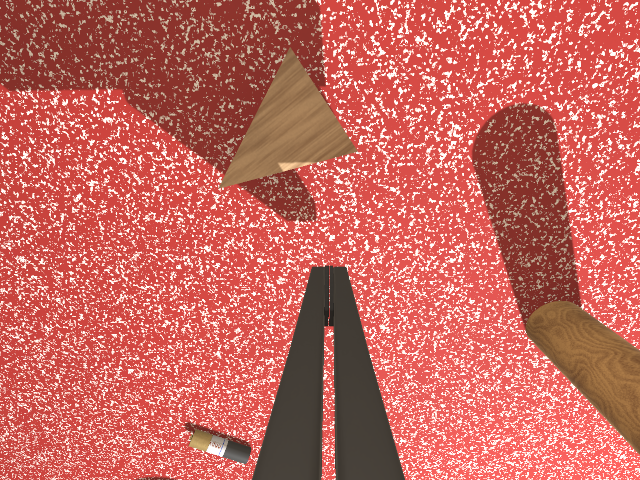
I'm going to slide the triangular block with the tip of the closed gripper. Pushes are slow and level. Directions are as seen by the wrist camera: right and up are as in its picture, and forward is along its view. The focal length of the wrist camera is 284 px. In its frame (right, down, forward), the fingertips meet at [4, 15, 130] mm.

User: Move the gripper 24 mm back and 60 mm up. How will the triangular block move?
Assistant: It slides, and turns counterclockwise by about 40° (seen from above).

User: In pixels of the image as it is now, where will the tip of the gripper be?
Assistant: [331, 119]

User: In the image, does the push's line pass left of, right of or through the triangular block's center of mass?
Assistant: Right of it

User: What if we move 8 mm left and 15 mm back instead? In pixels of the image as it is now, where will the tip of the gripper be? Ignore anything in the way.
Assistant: [311, 277]

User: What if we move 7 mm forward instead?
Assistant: [328, 271]

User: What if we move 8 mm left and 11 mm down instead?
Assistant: [311, 296]
